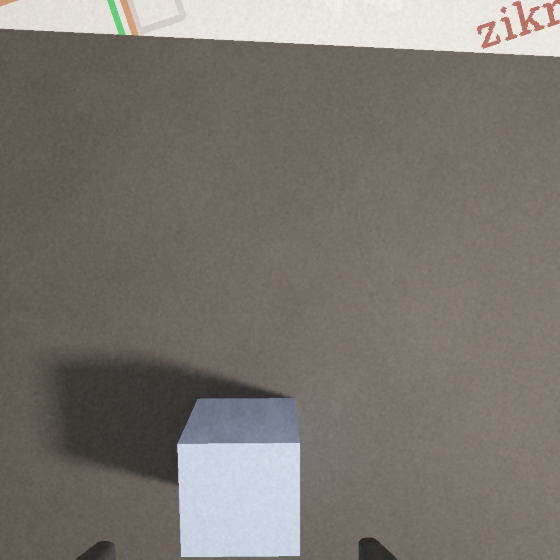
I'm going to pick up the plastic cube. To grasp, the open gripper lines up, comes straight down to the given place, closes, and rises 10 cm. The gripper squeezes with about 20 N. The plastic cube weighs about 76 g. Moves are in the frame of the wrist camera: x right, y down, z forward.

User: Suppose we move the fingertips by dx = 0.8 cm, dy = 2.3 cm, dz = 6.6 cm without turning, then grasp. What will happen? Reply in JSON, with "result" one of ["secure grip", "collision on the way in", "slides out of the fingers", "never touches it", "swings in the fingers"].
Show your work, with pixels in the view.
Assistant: Open fingertips: (198, 516) and (350, 514)
Their height above the table: 4.2 cm
Way in: a finger hits the plastic cube at (197, 511).
Answer: {"result": "collision on the way in"}

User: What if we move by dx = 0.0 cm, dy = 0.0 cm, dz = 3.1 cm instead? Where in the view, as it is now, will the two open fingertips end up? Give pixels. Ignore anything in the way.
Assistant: (151, 498) and (341, 496)

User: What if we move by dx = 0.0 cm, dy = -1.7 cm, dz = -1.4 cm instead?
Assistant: (92, 512) and (369, 508)

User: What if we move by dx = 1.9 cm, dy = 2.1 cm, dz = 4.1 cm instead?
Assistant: (221, 549) and (397, 547)

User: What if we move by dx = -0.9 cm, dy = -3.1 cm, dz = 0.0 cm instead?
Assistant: (74, 426) and (317, 423)

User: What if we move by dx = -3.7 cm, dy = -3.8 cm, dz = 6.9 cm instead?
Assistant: (81, 349) and (230, 347)
